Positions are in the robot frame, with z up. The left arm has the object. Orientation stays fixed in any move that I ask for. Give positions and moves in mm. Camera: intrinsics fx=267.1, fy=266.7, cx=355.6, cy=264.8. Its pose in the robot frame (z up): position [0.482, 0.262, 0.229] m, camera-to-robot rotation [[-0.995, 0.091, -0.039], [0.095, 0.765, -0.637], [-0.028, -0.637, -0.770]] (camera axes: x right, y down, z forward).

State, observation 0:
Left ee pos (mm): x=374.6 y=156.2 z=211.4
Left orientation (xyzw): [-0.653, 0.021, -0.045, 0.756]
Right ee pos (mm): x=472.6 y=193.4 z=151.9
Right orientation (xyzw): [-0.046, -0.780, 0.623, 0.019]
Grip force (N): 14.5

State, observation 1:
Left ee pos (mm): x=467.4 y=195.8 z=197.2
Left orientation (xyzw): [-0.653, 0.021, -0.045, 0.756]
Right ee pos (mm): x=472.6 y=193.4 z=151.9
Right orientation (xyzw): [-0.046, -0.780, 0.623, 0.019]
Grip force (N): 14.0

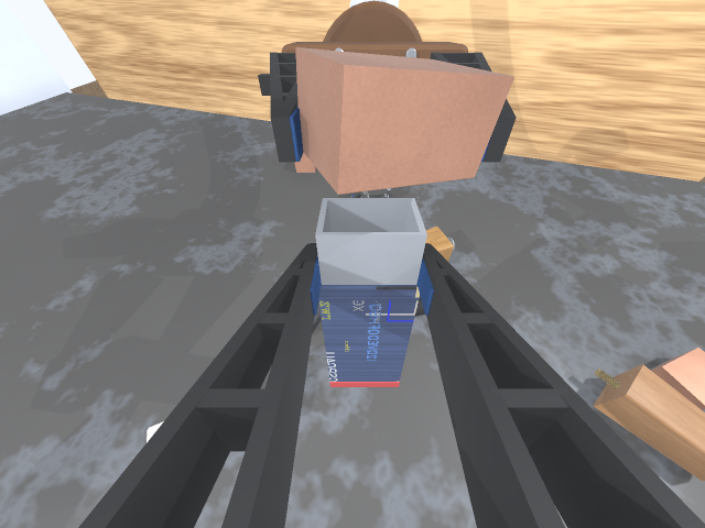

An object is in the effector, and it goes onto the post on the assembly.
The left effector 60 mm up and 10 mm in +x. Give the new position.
x=477.4 y=195.8 z=257.2

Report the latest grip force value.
14.0 N

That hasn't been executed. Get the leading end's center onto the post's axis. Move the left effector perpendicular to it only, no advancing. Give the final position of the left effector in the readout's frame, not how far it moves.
x=470.2 y=190.5 z=196.5
